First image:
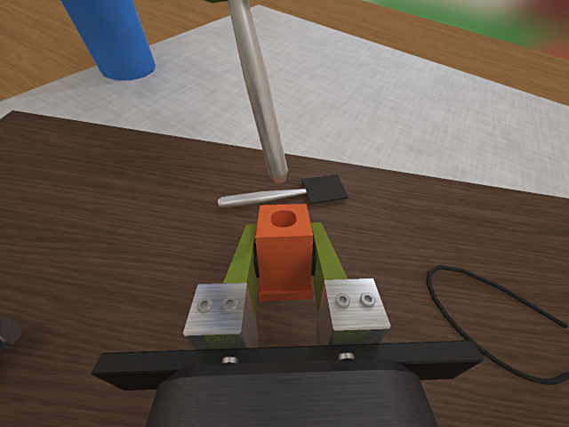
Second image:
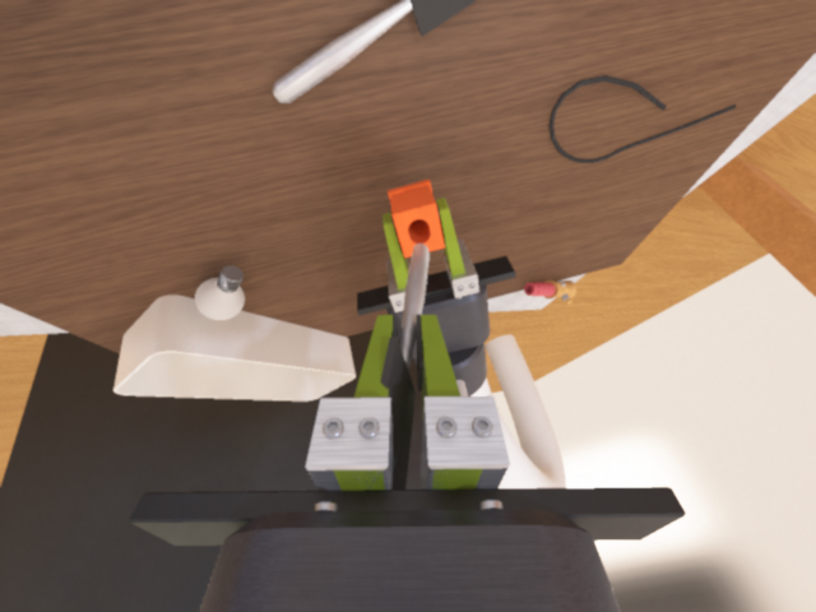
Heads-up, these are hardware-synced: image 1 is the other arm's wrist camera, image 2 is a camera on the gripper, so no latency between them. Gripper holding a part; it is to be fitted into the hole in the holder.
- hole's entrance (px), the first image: (283, 218)
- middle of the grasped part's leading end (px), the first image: (280, 180)
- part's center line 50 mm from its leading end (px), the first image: (248, 44)
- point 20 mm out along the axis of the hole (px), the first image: (282, 181)
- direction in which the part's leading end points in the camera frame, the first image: [0.20, 0.83, 0.52]
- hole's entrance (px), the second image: (419, 232)
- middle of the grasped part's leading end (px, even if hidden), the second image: (421, 249)
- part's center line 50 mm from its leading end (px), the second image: (413, 306)
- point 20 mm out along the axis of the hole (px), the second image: (422, 246)
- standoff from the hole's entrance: 21.0 mm
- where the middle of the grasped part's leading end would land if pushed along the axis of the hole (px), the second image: (418, 233)
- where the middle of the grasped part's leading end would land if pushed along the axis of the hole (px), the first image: (281, 219)
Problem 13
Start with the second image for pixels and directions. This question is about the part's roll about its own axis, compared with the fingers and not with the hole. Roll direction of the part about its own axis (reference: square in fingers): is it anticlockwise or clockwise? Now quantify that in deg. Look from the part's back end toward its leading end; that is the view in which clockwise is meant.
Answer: anticlockwise, 12°
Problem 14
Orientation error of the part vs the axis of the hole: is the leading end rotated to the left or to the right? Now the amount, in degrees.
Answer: right, 10°
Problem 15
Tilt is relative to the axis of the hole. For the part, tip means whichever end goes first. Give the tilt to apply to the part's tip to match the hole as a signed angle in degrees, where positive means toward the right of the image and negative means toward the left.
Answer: -10°
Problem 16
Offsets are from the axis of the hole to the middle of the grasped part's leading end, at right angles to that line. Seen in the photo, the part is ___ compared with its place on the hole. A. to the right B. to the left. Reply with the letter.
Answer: B
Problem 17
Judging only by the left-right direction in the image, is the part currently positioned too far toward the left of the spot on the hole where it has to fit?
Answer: Yes
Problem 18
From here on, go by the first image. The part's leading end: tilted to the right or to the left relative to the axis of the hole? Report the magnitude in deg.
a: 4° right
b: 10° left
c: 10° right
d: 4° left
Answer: c
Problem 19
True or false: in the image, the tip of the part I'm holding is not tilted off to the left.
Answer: True
